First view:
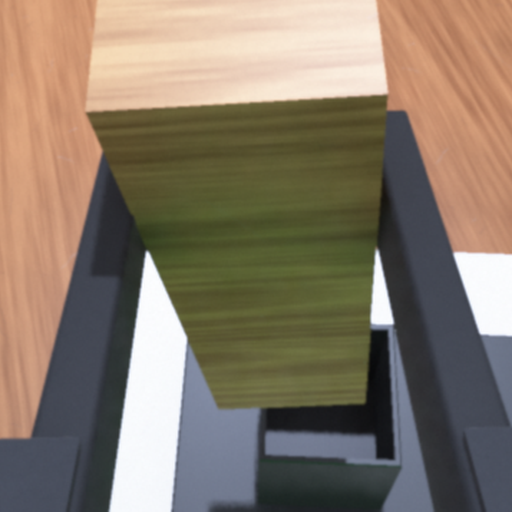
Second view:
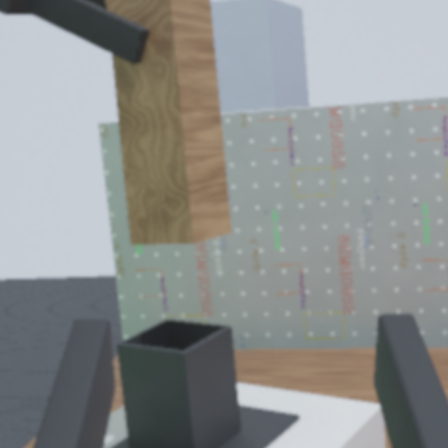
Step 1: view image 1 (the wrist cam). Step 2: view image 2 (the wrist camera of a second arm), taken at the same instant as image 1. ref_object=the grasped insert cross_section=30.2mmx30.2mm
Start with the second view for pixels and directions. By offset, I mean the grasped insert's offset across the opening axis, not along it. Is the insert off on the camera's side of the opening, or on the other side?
the other side
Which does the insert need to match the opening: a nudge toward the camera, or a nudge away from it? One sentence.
It needs a nudge toward the camera.
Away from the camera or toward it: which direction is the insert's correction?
Toward the camera.
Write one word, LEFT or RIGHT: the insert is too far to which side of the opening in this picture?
RIGHT
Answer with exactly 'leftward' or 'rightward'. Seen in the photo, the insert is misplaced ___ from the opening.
rightward
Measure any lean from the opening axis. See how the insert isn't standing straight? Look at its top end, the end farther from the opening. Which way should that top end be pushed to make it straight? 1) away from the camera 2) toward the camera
2
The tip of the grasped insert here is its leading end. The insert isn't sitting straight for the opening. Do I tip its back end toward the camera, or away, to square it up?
Toward
